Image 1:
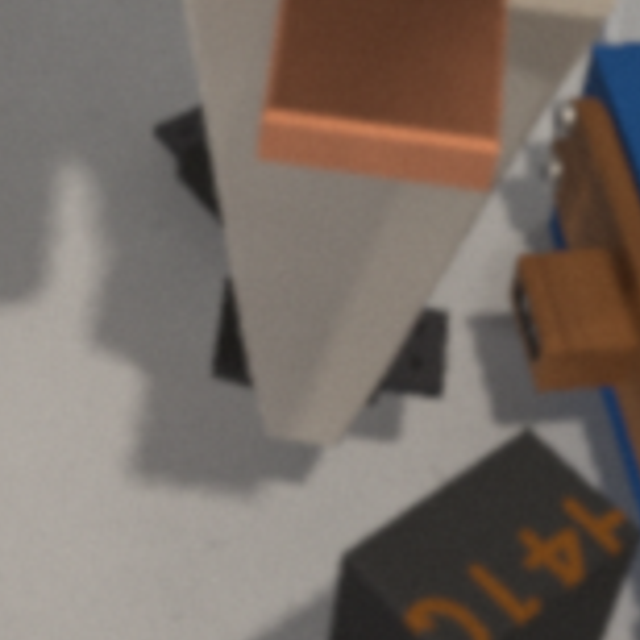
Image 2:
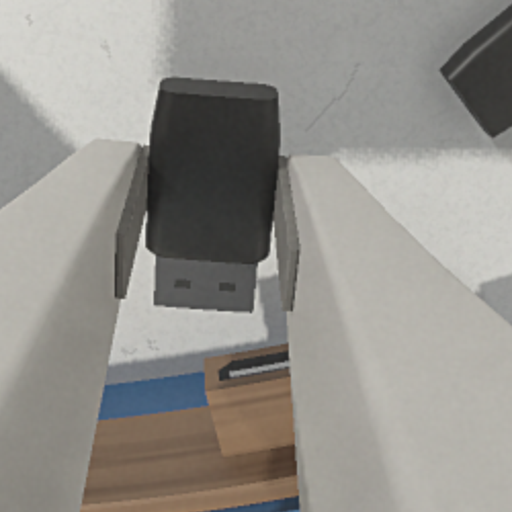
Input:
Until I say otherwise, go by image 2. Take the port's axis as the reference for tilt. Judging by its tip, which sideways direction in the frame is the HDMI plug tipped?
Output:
Left

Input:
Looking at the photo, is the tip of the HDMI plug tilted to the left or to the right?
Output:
To the left.

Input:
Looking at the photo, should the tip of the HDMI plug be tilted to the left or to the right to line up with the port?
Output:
To the right.

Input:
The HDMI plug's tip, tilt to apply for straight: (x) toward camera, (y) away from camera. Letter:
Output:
x

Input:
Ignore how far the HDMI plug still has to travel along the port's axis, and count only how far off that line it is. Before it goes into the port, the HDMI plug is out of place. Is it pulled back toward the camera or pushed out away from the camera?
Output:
Pulled back

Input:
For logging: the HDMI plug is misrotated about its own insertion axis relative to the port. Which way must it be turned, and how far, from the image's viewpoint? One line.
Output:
counterclockwise 4 degrees

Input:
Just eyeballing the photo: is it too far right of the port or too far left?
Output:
It's too far left.
